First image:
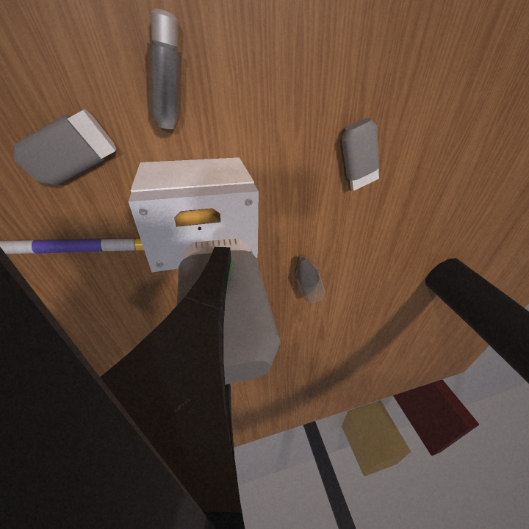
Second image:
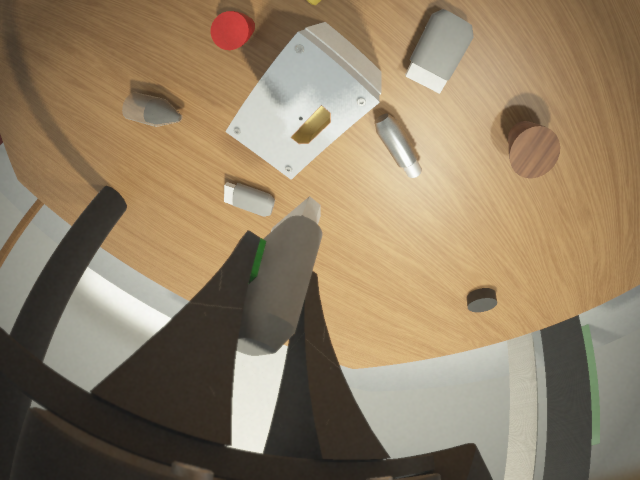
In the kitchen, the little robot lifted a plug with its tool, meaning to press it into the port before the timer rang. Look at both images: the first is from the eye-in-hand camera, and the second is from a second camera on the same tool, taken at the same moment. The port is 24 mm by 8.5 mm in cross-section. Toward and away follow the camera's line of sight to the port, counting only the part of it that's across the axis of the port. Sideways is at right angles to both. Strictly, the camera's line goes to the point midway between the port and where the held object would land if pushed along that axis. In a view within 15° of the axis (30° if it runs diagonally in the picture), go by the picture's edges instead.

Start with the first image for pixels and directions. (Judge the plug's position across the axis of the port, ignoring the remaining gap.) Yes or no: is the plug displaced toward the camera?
Yes

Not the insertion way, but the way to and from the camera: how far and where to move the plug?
11.9 mm farther from the camera

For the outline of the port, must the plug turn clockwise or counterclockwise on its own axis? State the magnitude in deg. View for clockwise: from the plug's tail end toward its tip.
0°

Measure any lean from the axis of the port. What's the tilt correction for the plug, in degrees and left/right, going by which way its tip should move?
3° left

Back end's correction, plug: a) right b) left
a

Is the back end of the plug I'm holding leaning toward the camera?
No.

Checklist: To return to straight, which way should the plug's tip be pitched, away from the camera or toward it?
The tip should be pitched 3° away from the camera.

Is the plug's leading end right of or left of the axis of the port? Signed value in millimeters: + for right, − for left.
5.9

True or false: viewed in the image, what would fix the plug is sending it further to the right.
False
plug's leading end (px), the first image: (216, 248)
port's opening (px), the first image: (197, 217)
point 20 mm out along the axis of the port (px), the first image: (200, 236)
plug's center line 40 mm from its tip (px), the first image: (227, 339)
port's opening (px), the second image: (312, 127)
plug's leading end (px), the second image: (298, 219)
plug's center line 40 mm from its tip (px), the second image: (260, 316)
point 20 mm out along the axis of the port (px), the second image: (301, 148)
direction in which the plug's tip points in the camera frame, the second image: [0.21, -0.72, 0.67]
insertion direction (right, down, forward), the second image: [0.20, -0.76, 0.62]
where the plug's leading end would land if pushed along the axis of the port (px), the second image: (323, 149)
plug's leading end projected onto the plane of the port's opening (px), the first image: (205, 195)

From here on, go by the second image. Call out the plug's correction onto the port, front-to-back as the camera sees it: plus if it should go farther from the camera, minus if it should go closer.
-9.4 mm

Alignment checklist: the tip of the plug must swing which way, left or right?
left

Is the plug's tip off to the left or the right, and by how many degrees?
The right, 2°
